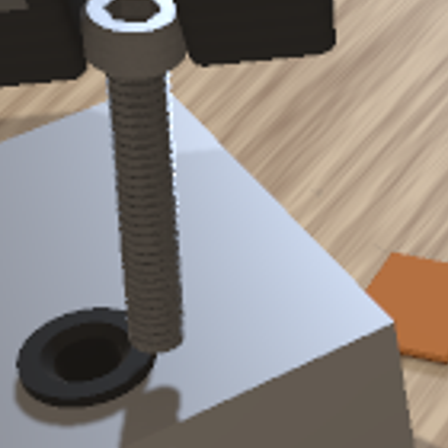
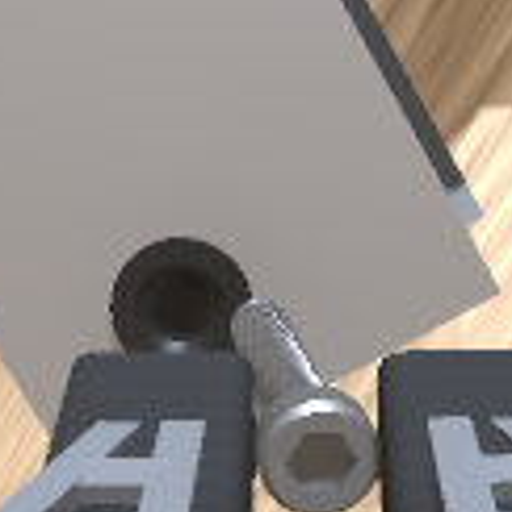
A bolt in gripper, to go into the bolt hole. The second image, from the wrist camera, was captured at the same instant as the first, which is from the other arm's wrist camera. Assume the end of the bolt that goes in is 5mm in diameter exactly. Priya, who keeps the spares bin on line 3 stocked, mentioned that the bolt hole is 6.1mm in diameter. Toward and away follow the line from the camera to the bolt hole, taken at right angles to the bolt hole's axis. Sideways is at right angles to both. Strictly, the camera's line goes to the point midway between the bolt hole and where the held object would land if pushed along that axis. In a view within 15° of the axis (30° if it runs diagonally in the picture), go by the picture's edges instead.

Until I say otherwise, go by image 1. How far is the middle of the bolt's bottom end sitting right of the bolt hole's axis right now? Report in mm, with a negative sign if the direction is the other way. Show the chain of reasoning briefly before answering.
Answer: Leading end at [156, 337], bolt hole at [85, 351]
Gap along the axis ≈ 1.6 mm
Pushed straight in, it lands at [160, 351]
Its miss has a component of 72.2 px right
Scale that way ≈ 11.6 px/mm
Offset = 72.2 / 11.6 = 6.2 mm
Answer: 6.2

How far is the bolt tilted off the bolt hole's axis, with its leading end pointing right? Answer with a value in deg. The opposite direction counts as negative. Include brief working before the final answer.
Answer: Leading end at [156, 337]
30 mm back along its center line: [135, 39]
If it were straight, that would be at [74, 41]
The difference has a component of 58.8 px right
At about 13.27 px/mm, that's 58.8 / 13.27 = 4.4 mm
Its back end leans asin(4.4 / 30) = 8° that way, so its leading end points left
Answer: -8
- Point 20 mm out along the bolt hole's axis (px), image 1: [26, 166]
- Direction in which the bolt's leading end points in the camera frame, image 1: [-0.10, 0.72, 0.68]
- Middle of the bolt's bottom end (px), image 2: [259, 326]
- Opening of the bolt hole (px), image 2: [180, 310]
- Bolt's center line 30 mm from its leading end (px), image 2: [315, 447]
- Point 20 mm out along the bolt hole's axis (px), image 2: [155, 380]
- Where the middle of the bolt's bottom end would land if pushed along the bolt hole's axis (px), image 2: [260, 321]

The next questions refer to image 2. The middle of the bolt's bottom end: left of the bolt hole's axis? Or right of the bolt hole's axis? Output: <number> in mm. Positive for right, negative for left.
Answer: 6.7
